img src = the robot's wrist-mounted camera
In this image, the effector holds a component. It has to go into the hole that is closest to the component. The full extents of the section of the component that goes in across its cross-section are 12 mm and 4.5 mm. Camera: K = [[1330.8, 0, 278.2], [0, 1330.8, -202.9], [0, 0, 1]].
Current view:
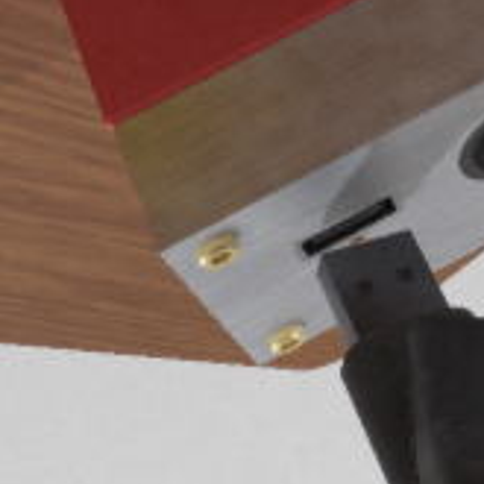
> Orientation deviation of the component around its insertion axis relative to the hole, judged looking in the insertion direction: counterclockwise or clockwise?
clockwise
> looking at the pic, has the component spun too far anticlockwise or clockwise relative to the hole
clockwise
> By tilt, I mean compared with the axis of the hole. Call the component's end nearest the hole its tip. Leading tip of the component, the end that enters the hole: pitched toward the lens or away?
Away
